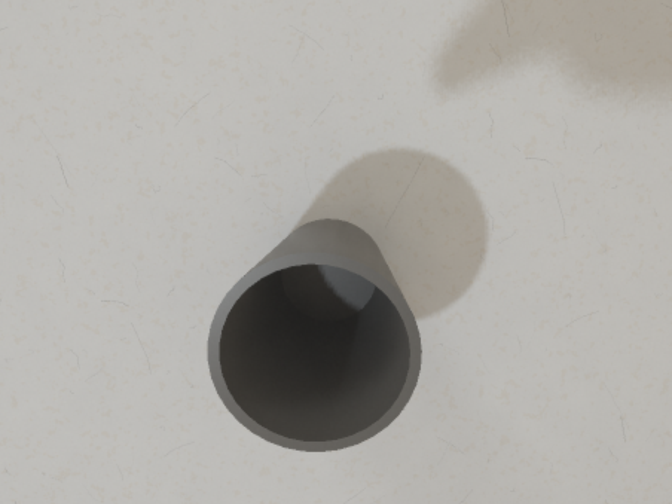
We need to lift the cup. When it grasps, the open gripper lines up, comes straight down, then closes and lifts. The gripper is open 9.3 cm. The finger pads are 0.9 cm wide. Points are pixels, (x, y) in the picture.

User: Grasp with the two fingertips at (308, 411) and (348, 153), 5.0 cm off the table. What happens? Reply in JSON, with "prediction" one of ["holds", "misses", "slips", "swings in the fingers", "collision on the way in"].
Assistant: {"prediction": "holds"}
